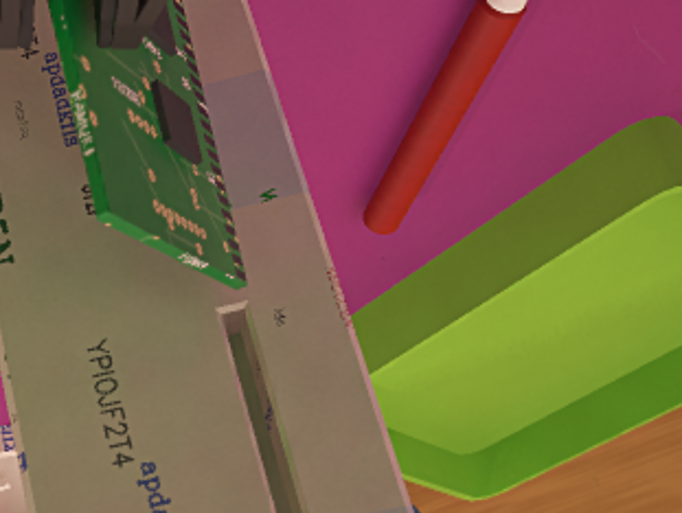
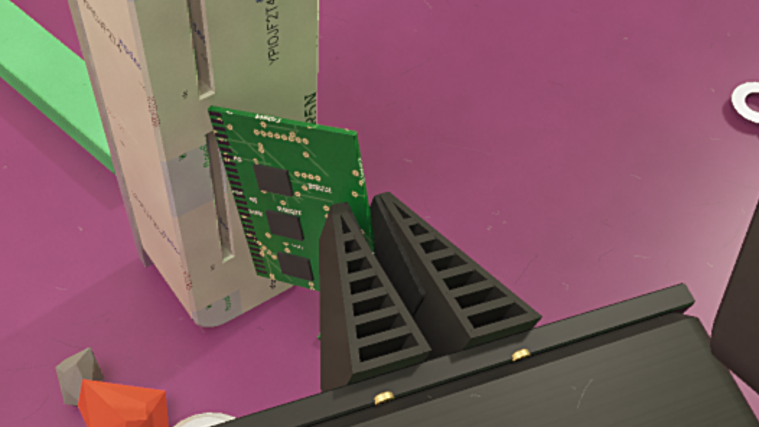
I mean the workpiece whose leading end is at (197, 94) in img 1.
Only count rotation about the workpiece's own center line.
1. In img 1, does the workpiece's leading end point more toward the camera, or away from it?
away

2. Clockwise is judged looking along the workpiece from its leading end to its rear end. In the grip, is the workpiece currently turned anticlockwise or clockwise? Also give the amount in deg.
clockwise, 15°
